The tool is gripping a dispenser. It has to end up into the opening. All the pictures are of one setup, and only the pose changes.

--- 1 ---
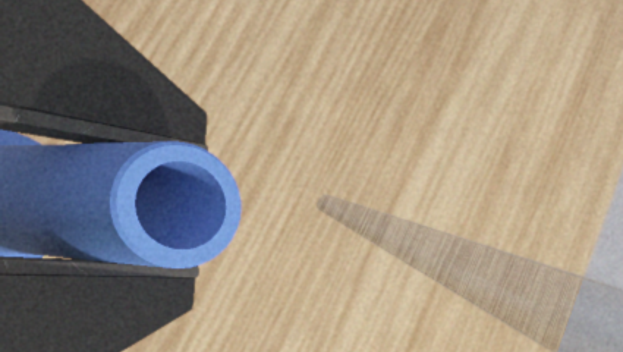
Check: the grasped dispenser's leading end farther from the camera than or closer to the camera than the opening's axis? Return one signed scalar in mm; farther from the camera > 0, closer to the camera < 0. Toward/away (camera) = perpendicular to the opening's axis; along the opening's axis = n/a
-1.1
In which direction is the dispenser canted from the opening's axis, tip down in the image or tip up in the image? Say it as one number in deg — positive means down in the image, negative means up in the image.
-19
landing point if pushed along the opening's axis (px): [172, 198]

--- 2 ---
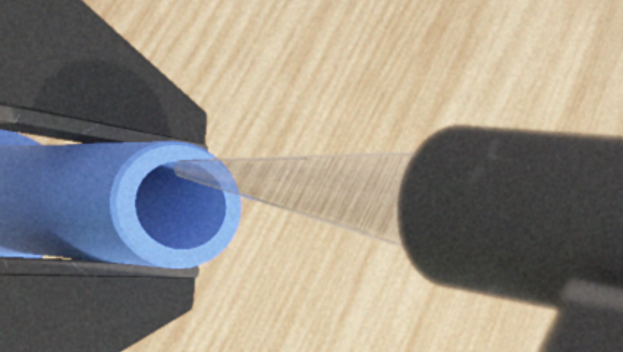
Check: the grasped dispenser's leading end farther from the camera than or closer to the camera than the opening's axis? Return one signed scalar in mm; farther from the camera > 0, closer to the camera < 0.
-4.8
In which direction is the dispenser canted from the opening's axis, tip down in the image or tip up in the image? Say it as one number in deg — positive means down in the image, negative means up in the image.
-5
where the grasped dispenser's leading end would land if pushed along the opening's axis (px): [133, 168]

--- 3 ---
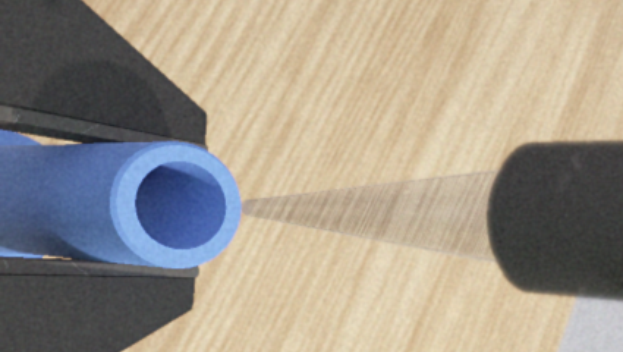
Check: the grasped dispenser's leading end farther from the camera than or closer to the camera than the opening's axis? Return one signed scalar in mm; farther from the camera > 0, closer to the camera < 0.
0.0
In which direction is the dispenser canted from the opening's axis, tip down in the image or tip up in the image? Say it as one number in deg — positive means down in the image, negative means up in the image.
0
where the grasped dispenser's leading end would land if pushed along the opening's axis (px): [183, 205]

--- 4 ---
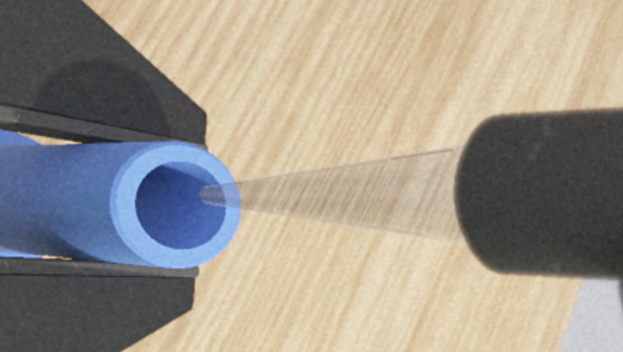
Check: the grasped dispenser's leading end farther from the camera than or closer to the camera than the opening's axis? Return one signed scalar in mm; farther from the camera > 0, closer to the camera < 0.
-4.0
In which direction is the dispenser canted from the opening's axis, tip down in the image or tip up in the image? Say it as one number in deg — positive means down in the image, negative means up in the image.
1
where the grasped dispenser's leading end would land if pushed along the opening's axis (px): [143, 193]

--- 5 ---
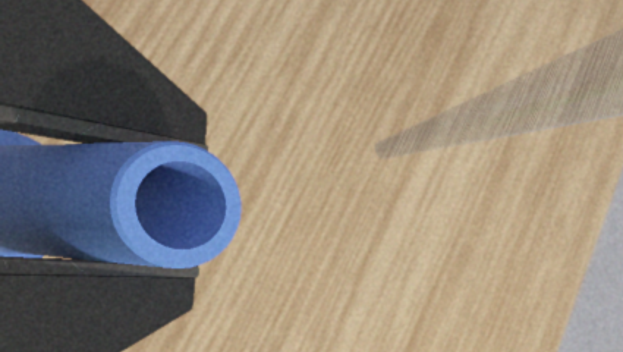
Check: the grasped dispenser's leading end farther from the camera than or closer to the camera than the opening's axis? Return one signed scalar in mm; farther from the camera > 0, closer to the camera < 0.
2.3
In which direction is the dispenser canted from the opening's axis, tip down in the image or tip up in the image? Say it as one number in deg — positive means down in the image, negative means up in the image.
14
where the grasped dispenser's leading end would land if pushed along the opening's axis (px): [201, 153]

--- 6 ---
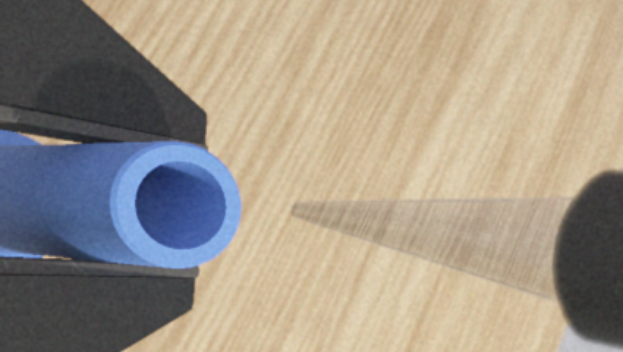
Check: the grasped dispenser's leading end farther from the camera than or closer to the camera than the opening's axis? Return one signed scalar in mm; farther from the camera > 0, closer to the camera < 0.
-1.5
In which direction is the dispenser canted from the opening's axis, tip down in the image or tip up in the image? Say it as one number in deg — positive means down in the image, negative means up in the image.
-4
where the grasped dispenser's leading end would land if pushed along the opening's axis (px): [168, 205]

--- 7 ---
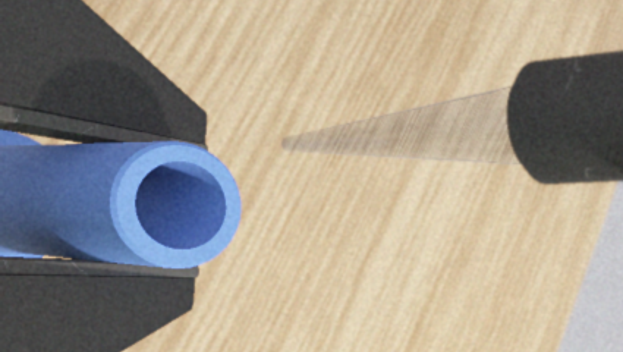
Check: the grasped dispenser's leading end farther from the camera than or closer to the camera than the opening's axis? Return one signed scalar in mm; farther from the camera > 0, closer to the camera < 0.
10.8
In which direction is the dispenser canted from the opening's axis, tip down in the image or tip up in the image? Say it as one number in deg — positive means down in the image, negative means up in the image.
3
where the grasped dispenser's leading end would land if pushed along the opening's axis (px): [268, 144]

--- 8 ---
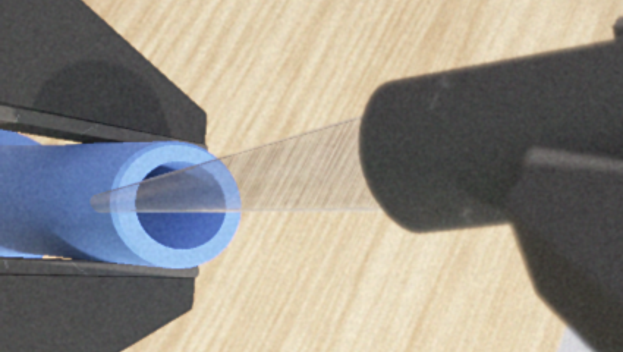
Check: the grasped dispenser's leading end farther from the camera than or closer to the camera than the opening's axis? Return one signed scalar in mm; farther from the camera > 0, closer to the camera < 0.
-9.4
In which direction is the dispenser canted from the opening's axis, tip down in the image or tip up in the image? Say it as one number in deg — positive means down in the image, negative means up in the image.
7
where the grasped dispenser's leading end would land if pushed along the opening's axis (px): [83, 202]
